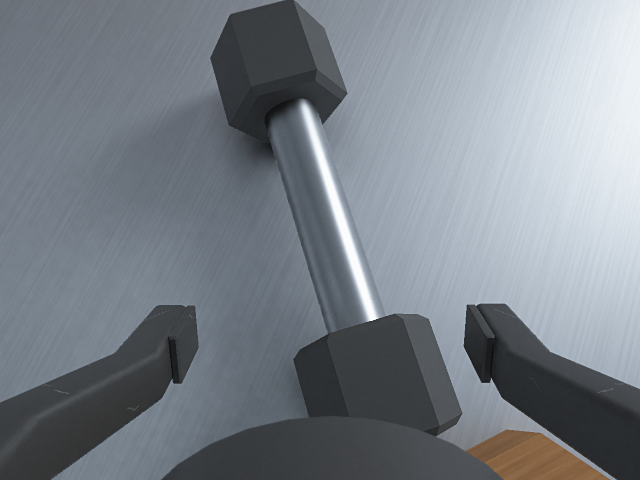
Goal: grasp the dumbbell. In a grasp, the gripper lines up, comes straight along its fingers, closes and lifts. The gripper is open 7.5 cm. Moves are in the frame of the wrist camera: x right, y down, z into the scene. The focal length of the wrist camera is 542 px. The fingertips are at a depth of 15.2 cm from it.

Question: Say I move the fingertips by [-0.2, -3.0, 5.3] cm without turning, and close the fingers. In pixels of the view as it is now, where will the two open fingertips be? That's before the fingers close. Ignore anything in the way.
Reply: [224, 225] and [423, 223]

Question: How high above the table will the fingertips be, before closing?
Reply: 4.3 cm

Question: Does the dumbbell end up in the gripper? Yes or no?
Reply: No

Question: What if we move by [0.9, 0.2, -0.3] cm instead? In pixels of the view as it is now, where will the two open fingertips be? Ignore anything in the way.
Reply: [227, 335] and [500, 334]

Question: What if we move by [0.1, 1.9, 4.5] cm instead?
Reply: [228, 358] and [434, 357]

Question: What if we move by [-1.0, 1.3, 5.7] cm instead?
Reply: [205, 336] and [399, 336]

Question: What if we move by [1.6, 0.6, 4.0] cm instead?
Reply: [267, 325] and [479, 324]
